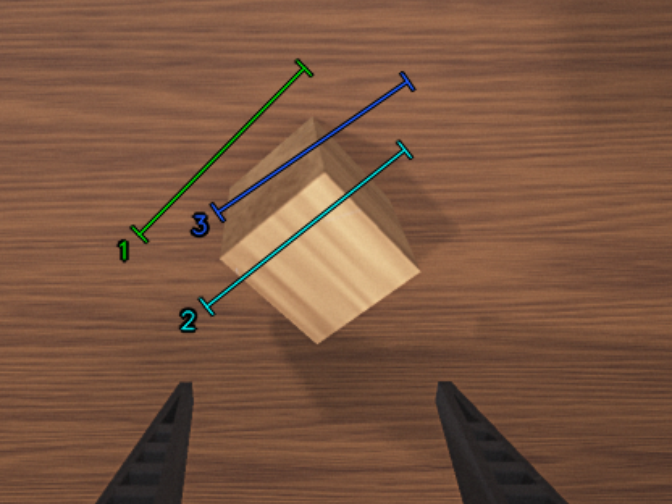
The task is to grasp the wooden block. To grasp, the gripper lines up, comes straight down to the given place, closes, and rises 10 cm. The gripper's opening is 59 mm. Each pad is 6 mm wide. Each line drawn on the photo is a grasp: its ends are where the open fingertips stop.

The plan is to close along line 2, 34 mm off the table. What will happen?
It's held firmly, and lifts cleanly.
